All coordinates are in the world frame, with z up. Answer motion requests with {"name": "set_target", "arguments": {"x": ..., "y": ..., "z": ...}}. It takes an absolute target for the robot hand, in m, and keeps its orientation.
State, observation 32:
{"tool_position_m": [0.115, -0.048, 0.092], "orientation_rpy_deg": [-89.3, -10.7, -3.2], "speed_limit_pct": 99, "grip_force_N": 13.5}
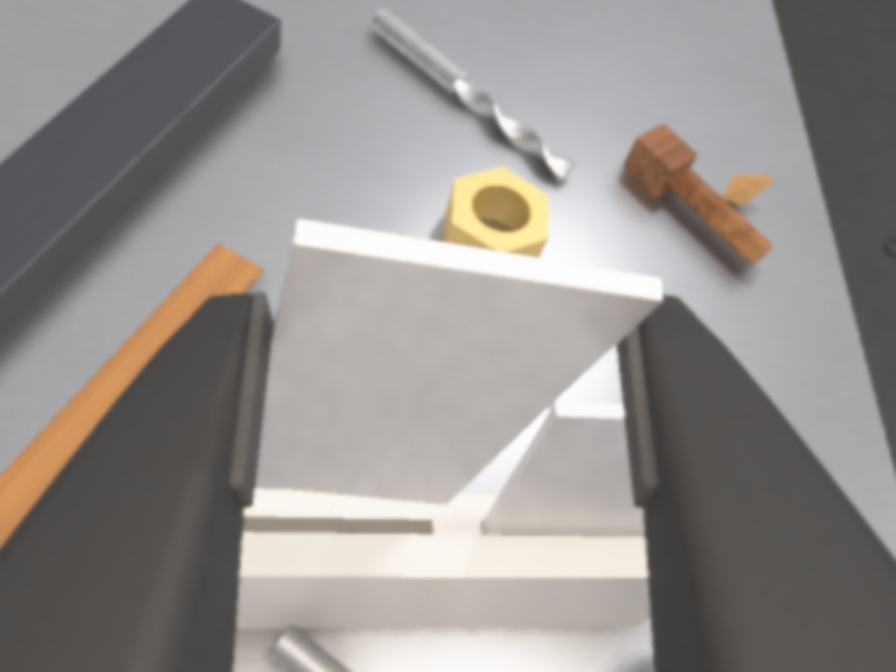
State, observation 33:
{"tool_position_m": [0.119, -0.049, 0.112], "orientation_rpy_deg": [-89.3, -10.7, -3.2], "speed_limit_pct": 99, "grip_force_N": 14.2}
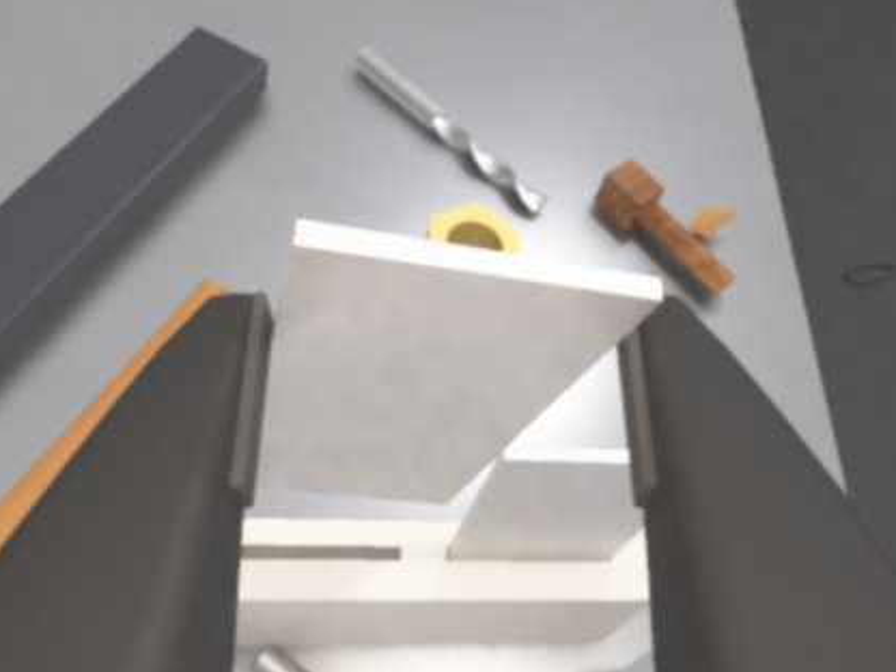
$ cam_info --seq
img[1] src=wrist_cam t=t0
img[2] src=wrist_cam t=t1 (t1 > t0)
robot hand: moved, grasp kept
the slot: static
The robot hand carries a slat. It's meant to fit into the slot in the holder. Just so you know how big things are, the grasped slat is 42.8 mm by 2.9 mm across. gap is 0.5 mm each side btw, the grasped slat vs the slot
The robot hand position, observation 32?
[0.115, -0.048, 0.092]
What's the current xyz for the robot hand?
[0.119, -0.049, 0.112]
